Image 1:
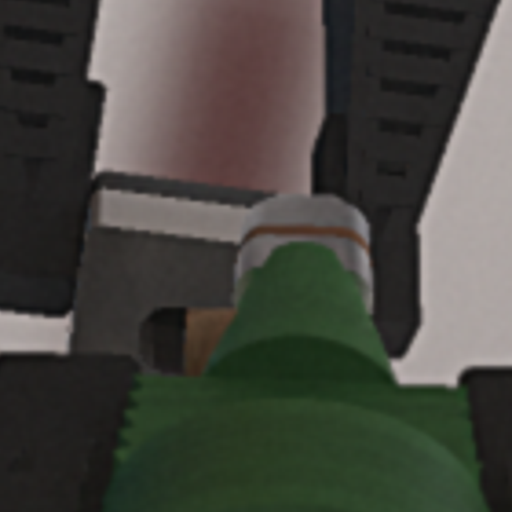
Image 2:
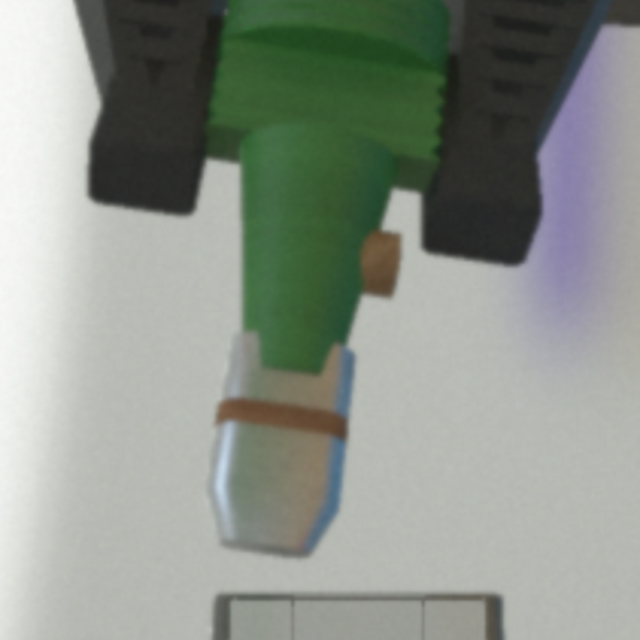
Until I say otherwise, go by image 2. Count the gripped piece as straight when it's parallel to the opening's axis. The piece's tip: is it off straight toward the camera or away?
Toward, by 9.9°.
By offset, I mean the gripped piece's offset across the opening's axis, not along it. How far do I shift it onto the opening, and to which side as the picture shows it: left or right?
7.6 mm to the right
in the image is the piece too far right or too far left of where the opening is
too far left
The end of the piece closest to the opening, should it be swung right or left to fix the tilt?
It should be swung right.
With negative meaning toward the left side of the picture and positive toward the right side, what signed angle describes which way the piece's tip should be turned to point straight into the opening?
+6.2°
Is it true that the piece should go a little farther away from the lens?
Yes
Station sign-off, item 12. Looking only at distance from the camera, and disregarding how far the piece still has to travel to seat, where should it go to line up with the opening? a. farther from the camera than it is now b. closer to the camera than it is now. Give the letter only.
a
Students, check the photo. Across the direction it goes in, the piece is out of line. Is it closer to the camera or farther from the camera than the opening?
Closer
